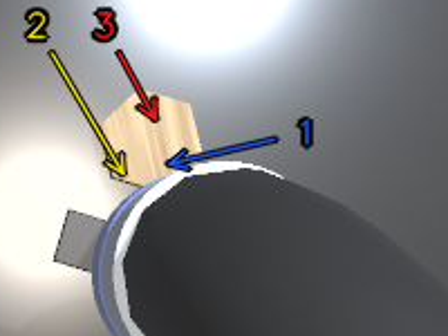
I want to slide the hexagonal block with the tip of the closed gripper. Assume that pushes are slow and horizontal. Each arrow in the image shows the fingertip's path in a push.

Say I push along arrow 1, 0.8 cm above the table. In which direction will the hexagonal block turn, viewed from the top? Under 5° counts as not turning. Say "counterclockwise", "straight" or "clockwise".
clockwise
